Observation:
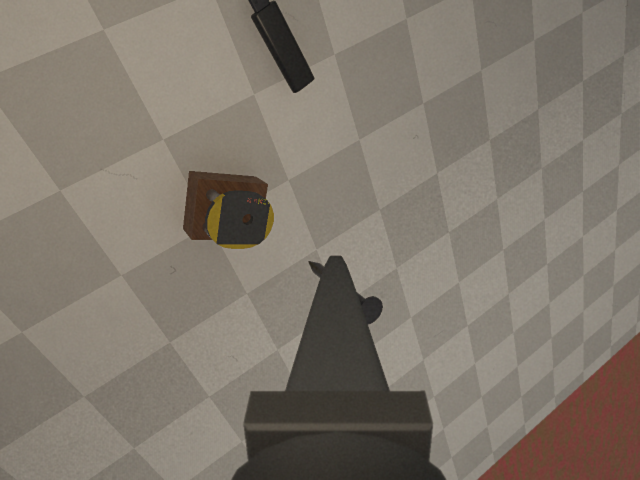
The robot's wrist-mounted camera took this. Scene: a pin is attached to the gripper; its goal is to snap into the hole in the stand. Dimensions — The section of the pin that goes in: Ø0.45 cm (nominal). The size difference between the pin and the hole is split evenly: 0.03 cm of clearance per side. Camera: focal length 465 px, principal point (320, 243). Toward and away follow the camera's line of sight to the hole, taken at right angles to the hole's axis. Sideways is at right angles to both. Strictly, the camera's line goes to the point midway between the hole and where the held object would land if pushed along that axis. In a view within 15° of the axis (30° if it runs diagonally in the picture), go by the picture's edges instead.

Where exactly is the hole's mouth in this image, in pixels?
(247, 219)

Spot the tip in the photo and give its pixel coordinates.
(308, 261)

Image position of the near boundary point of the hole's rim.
(243, 216)

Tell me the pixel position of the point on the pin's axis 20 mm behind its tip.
(334, 282)

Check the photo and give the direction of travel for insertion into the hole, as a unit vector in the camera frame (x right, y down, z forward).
[-0.50, -0.35, 0.79]

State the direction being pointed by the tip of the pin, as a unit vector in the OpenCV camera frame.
[-0.49, -0.35, 0.80]

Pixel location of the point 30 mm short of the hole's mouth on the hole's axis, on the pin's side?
(275, 243)

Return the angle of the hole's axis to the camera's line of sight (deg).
29

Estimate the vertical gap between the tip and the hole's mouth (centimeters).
3.83

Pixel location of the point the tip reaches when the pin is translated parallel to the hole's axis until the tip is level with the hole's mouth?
(269, 229)

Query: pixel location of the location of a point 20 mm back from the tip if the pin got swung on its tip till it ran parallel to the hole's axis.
(334, 282)

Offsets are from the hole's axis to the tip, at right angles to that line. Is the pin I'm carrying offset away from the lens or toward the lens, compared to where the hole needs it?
It's offset away from the lens.

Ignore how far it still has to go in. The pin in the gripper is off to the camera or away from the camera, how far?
Away from the camera, 12.3 mm.
